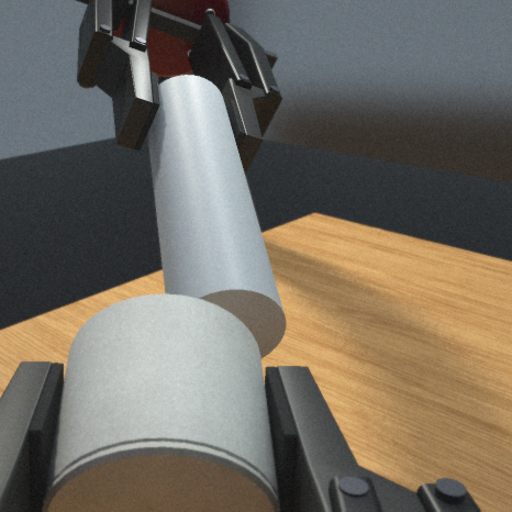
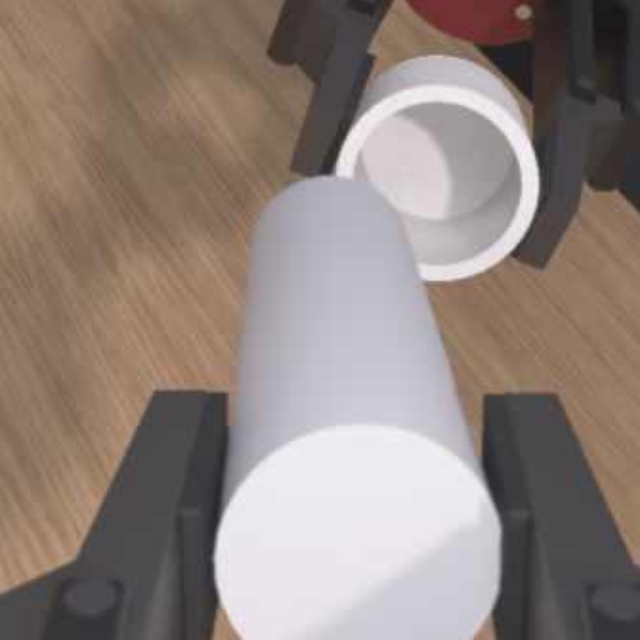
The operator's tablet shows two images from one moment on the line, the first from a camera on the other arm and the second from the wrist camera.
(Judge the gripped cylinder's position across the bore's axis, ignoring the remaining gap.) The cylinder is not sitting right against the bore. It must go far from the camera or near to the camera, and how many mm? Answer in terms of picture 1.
Near to the camera, by 15 mm.

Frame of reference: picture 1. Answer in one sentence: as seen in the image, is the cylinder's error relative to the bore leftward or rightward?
Its error is rightward.

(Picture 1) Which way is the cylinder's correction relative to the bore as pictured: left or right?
Left

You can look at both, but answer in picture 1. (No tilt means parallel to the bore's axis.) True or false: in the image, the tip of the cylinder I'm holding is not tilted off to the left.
True

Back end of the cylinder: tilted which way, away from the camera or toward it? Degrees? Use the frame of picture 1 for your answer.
Toward the camera, 4°

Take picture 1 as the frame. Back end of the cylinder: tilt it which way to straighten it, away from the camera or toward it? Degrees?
Away from the camera, 4°
